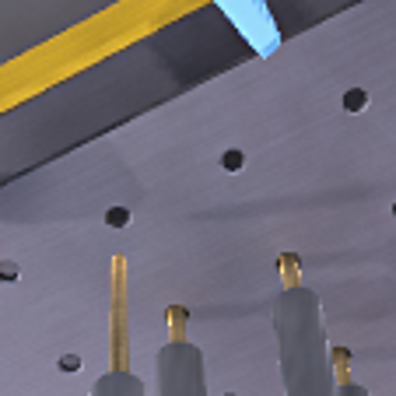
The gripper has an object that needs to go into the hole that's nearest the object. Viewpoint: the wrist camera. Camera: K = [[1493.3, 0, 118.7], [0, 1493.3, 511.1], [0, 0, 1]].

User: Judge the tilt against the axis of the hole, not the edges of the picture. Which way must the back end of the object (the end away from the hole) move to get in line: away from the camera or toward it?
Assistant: Away from the camera
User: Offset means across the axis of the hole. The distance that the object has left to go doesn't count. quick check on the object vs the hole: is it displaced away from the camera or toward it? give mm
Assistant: away from the camera, 1 mm
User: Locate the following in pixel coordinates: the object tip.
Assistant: (119, 252)
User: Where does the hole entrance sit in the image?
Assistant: (117, 218)
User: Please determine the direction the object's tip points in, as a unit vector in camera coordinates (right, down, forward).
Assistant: [0.00, -0.60, 0.80]
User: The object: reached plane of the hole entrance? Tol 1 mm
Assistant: No
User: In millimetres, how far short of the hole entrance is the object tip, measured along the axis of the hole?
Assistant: 7 mm
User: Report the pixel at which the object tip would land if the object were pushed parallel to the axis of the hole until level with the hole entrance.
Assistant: (119, 226)
